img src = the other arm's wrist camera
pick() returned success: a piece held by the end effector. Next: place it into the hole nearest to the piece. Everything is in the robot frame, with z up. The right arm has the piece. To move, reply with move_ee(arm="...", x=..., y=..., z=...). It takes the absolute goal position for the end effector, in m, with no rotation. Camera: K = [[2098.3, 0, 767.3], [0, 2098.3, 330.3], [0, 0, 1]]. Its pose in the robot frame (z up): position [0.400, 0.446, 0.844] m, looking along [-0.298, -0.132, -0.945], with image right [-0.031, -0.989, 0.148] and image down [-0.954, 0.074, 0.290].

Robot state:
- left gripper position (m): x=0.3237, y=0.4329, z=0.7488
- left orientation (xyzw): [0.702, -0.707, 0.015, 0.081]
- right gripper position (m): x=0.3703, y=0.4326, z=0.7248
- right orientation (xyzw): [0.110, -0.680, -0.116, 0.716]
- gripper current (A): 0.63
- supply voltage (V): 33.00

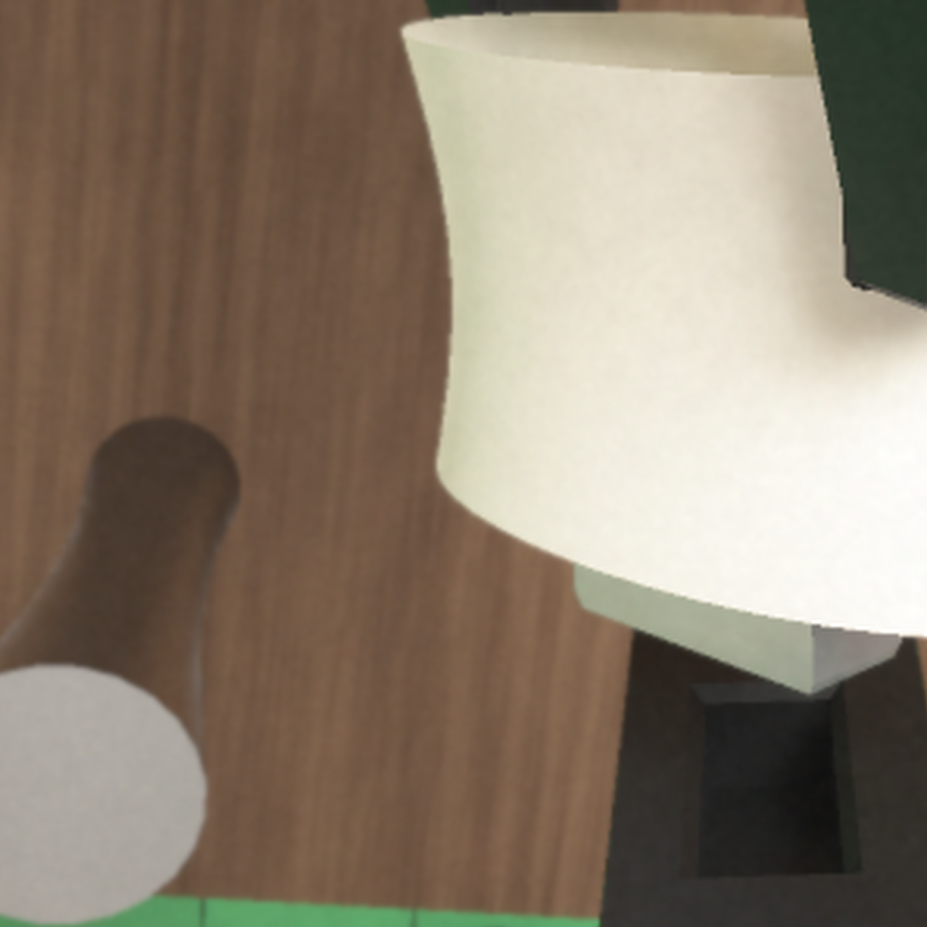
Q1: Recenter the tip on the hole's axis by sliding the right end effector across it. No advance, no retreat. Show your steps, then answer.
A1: Now at x=0.3703, y=0.4326, z=0.7248
Move by x=0.0000, y=-0.0018, z=0.0007
x: 0.3703 + 0.0000 = 0.3703
y: 0.4326 - 0.0018 = 0.4308
z: 0.7248 + 0.0007 = 0.7255
=> move_ee(arm="right", x=0.3703, y=0.4308, z=0.7255)
